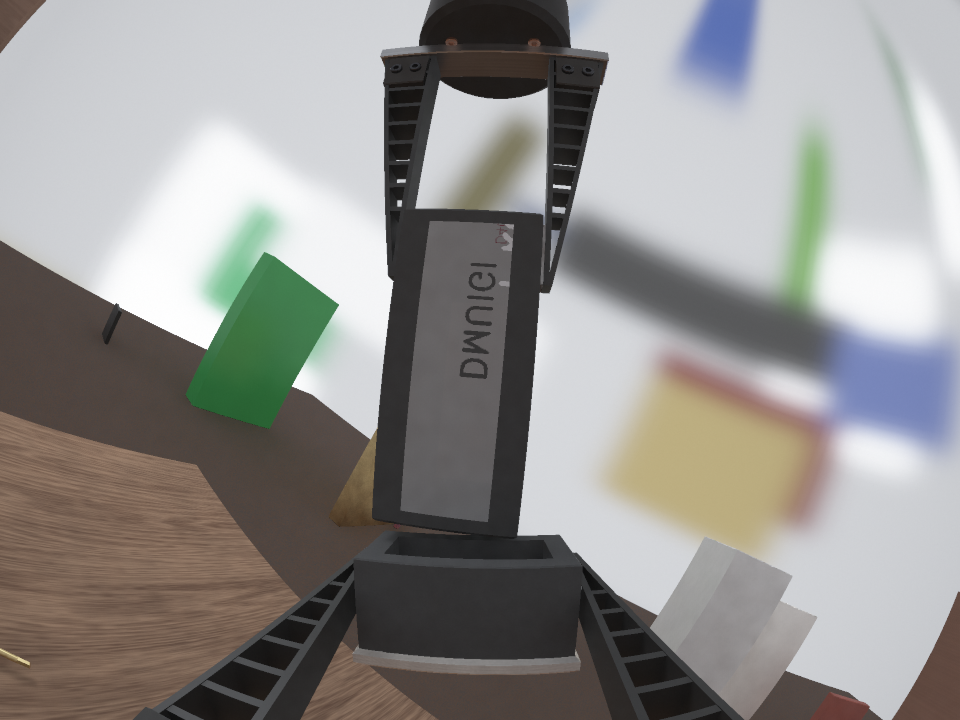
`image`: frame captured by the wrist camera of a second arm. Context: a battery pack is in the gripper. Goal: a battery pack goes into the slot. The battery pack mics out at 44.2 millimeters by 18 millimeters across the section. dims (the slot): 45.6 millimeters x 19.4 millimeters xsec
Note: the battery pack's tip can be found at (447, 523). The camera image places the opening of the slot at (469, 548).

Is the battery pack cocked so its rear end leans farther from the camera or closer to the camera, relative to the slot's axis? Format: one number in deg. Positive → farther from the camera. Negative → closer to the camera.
-5.8
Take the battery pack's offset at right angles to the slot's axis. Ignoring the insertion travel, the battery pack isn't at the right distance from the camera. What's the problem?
It's too far from the camera.
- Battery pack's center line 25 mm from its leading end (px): (453, 447)
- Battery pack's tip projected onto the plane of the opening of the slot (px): (446, 536)
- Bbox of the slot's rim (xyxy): [383, 536, 553, 558]
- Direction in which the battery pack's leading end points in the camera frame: [-0.09, 0.99, -0.07]
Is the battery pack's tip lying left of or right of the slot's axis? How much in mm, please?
7 mm left
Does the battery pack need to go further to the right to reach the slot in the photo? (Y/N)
Y
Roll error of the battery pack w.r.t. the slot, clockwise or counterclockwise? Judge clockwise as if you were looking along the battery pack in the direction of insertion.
Clockwise
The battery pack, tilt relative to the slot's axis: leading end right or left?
Left
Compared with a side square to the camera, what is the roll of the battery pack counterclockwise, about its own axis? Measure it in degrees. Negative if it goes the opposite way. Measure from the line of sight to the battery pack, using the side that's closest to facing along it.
-7.6
